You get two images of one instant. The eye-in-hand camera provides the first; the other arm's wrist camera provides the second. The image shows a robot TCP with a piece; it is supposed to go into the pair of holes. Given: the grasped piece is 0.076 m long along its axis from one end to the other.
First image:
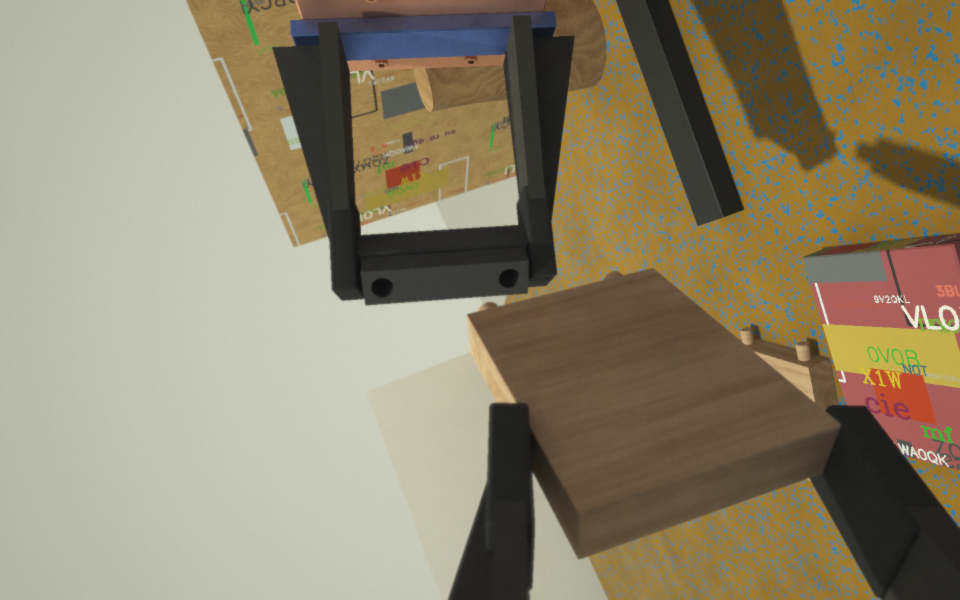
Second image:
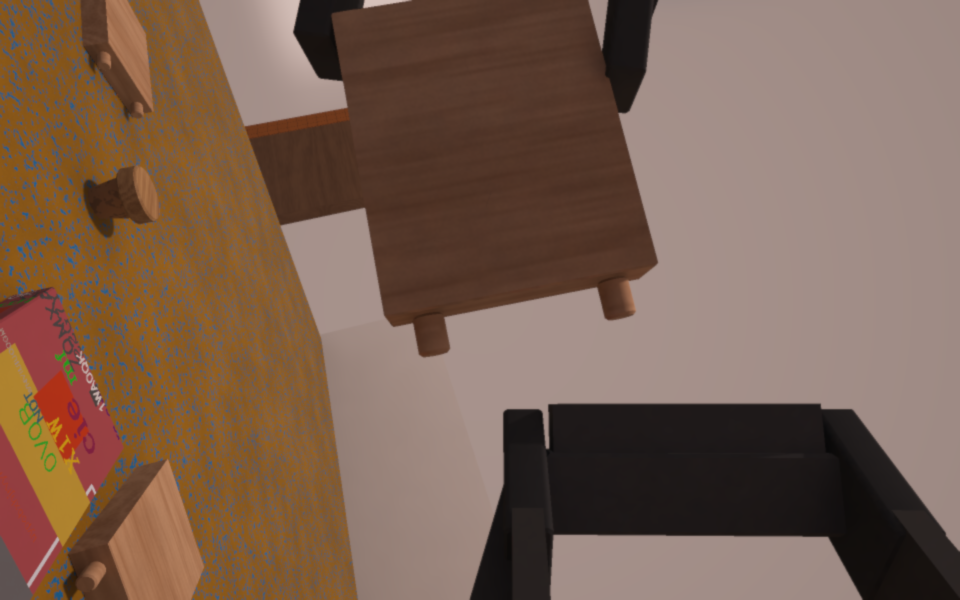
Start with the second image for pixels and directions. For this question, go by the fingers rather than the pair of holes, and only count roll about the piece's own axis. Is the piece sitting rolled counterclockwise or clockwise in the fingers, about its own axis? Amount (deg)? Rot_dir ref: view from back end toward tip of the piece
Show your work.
Across its tip, its midline runs from [419, 357] to [635, 314]
Square in the fingers, that would run from [420, 358] to [637, 313]
So it's rolled about 4° counterclockwise
Final answer: counterclockwise, 4°
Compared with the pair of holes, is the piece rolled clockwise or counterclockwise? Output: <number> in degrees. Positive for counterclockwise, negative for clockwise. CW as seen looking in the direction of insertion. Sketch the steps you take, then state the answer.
Across its tip, its midline runs from [419, 357] to [635, 314]
Matched to the pair of holes, that would run from [420, 358] to [637, 313]
So it's rolled about 4° counterclockwise
Final answer: +4
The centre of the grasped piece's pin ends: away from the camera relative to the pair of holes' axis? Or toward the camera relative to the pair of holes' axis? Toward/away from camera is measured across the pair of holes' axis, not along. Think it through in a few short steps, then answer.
The second image: tip at [529, 335], pair of holes at [676, 403]
The first image: tip at [551, 295], pair of holes at [446, 283]
Let g be the gap along the axis, d the offset away from the second image's camera, and s the offset to the right in the second image
s ≈ -29.0 mm
In the second image it looks 13.9 mm out along the axis: 1.0 g - 0.01 d = 13.9
In the first image it looks 7.2 mm out along the axis: 0.5 g + 0.85 d - 0.19 s = 7.2
Solving: g = 13.8 mm, d = -6.2 mm
Final answer: toward
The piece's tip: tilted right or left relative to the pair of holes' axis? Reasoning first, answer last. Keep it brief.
Tip at [529, 335]
50 mm back along its center line: [480, 115]
If it were straight, that would be at [525, 110]
The difference has a component of 44.2 px left
At about 4.5 px/mm, that's 44.2 / 4.5 = 9.8 mm
Its back end leans asin(9.8 / 50) = 11° that way, so its tip points right
Final answer: right
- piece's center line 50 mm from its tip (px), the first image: [640, 403]
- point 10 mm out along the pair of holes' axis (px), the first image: [448, 300]
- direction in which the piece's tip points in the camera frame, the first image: [-0.31, -0.49, 0.81]
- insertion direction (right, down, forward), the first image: [-0.11, -0.52, 0.85]
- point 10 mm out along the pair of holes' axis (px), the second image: [674, 354]
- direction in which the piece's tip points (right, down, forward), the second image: [0.20, 0.96, -0.18]
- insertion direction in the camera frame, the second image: [0.00, 0.98, -0.18]
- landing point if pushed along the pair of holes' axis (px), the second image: [530, 403]
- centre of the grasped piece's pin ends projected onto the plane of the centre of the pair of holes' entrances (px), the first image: [541, 272]
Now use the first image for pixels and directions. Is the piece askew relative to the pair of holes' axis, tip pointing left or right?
left
